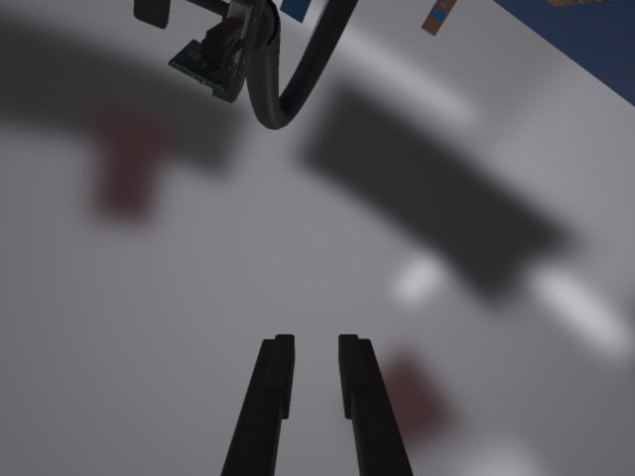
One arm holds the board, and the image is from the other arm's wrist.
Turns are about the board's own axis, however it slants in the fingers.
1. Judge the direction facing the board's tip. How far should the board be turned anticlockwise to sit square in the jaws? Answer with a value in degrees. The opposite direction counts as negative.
7

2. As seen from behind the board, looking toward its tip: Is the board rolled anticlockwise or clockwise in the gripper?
anticlockwise

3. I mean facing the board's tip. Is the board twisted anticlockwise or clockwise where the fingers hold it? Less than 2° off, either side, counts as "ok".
clockwise

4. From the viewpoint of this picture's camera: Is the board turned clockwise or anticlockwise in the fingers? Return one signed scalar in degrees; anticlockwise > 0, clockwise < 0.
-7
